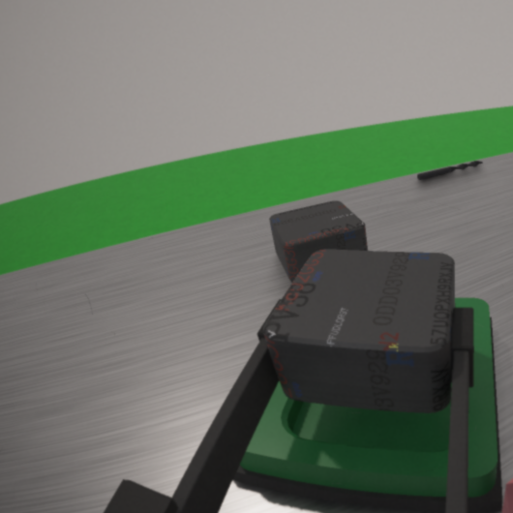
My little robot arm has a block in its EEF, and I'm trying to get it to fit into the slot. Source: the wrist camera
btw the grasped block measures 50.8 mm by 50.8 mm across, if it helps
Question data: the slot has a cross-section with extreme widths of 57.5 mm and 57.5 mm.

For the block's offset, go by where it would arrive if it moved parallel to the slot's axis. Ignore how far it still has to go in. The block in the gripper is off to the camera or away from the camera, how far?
To the camera, 1.3 mm.
